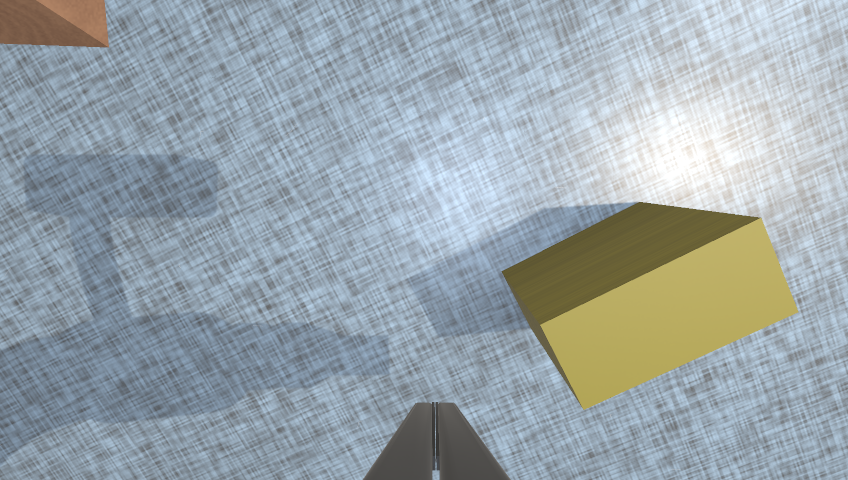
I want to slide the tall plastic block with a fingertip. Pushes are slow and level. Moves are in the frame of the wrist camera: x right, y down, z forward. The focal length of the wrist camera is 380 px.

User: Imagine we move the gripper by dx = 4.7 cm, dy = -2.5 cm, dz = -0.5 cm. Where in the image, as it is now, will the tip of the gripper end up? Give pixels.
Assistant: [575, 339]

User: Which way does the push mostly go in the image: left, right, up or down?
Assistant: right

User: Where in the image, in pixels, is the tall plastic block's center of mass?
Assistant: [616, 287]

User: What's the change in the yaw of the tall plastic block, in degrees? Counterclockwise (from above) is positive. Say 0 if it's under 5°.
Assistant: 0
